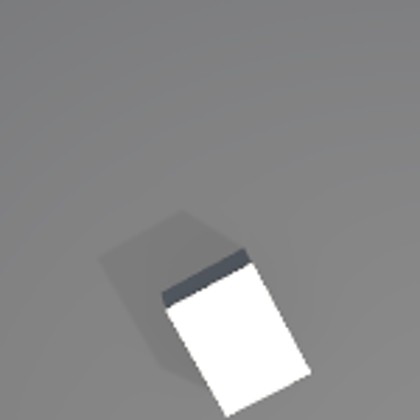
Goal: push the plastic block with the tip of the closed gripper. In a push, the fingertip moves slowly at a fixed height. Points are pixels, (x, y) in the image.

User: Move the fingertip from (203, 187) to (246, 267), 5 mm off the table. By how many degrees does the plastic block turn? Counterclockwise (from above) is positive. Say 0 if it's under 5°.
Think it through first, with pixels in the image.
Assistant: In the image, it goes mostly down.
The center of mass is at (235, 332).
The push's line passes right of the center of mass.
Pushing down, right of the center of mass, turns it clockwise.
Answer: -29
